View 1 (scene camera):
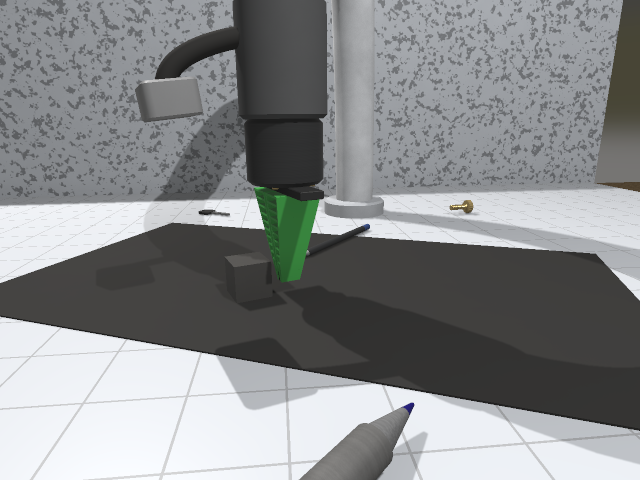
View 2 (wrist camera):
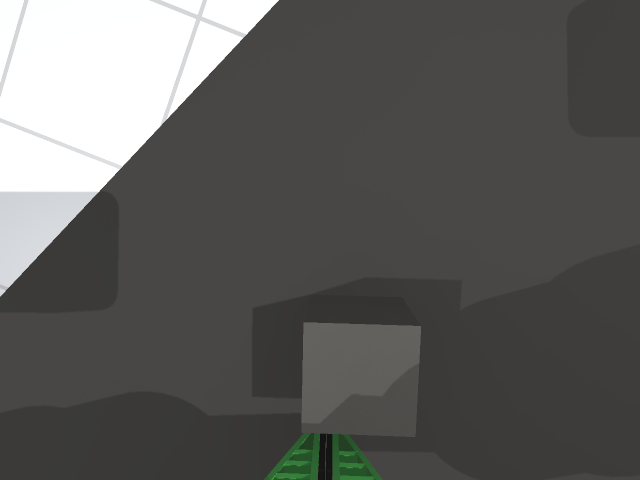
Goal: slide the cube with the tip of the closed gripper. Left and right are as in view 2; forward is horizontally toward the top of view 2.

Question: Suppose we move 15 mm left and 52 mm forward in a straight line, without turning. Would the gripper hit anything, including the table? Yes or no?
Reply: Yes
